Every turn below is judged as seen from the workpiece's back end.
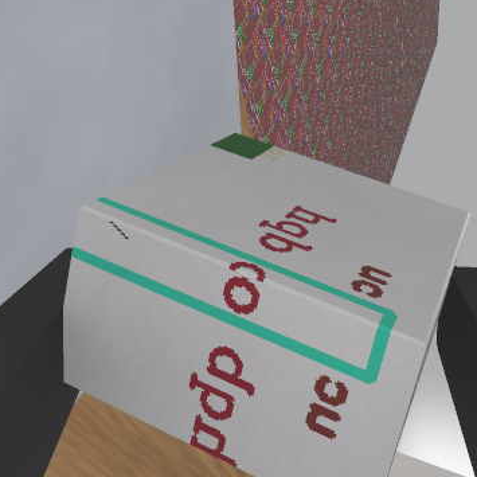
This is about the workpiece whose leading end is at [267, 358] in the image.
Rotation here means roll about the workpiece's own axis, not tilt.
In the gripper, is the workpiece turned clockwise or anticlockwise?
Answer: clockwise
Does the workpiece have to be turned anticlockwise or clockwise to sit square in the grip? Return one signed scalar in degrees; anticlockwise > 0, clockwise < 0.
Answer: 21
